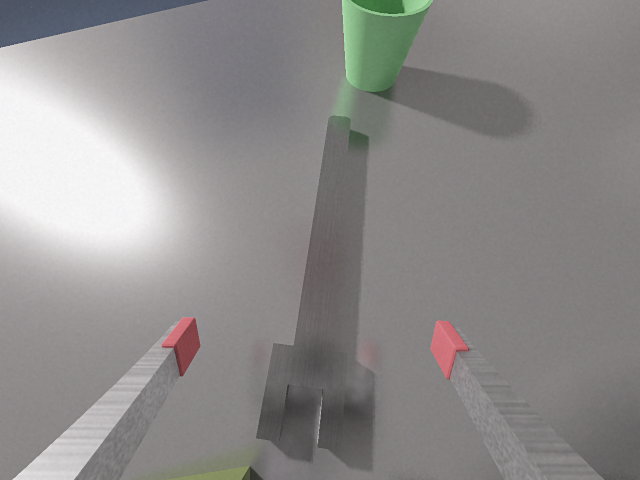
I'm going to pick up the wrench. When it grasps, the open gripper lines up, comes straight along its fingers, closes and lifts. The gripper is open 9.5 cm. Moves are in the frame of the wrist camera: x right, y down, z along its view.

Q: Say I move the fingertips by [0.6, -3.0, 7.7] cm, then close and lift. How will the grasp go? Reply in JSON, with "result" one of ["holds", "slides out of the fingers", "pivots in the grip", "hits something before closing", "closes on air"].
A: {"result": "holds"}

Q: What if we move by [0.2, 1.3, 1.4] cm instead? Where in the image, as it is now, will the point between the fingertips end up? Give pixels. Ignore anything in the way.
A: [321, 349]

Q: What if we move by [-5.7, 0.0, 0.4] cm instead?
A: [181, 330]

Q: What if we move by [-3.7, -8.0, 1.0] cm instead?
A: [233, 145]

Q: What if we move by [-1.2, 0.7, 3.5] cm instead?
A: [294, 323]
